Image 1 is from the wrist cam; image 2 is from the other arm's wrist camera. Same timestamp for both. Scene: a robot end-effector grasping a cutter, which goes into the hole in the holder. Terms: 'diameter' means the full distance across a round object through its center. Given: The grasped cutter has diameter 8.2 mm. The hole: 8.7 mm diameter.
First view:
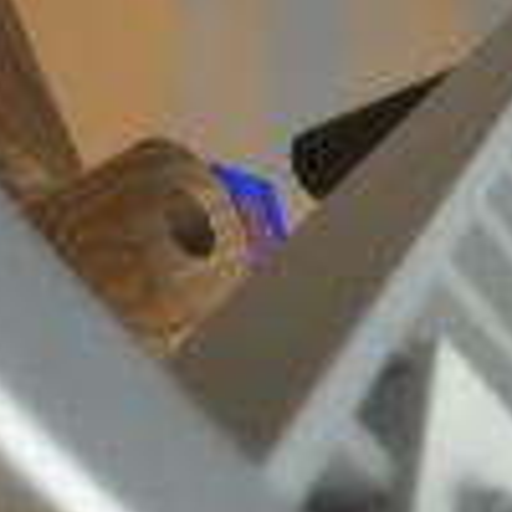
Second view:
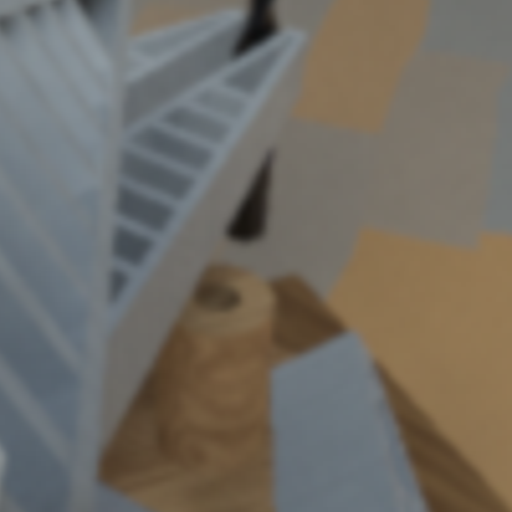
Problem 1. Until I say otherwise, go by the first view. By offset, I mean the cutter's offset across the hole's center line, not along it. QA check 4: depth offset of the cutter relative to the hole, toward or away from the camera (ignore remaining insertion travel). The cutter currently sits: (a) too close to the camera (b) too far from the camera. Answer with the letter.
b
